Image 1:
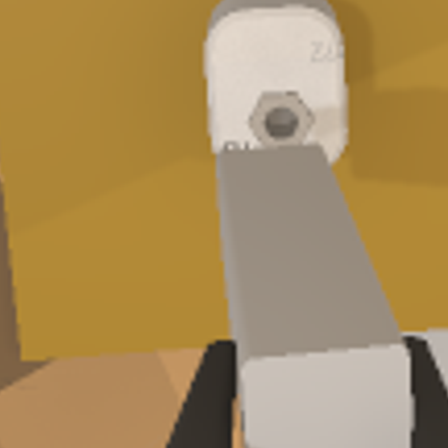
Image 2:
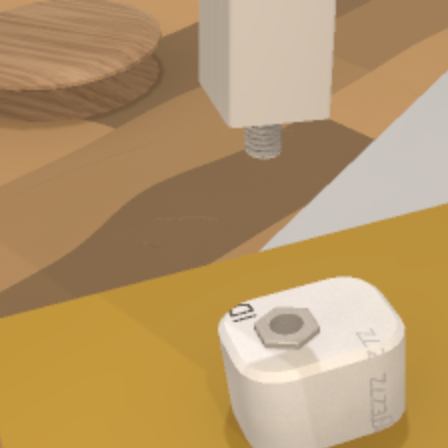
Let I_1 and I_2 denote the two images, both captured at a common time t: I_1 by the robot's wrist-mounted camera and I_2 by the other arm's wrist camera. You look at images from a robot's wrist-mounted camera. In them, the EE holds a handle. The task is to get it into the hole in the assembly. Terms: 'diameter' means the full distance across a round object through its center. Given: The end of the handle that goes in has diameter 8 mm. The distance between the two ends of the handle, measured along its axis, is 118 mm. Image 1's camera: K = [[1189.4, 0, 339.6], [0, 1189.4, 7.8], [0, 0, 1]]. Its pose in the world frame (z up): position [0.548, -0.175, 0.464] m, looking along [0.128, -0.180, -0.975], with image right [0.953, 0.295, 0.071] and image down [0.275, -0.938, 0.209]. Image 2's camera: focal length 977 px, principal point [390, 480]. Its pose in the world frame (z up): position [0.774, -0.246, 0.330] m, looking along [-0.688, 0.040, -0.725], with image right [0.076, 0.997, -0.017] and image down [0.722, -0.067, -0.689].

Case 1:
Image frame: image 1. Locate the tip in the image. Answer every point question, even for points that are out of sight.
[269, 186]
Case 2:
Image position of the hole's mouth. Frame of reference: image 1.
[281, 123]
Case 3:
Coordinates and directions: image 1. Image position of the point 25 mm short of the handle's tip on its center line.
[277, 217]
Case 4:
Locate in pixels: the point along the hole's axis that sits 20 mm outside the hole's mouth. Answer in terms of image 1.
[283, 149]
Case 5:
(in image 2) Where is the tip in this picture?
[262, 150]
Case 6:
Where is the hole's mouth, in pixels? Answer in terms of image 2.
[286, 324]
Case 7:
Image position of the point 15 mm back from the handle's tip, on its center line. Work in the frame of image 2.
[264, 82]
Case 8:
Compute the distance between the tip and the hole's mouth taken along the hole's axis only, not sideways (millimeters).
44
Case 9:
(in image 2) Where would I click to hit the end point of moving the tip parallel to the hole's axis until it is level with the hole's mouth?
[282, 316]
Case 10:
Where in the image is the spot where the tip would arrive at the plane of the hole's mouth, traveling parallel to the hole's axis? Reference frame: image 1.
[267, 123]
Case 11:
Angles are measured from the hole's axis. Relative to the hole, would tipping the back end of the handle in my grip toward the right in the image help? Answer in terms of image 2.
No
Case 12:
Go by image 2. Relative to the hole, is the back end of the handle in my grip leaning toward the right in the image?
Yes
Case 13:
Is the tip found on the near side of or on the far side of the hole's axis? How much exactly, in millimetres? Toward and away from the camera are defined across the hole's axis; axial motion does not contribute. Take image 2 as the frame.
3 mm to the far side
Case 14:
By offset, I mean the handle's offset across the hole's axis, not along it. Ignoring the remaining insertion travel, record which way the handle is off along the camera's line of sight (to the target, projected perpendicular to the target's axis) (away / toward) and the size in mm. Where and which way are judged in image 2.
Away, 3 mm
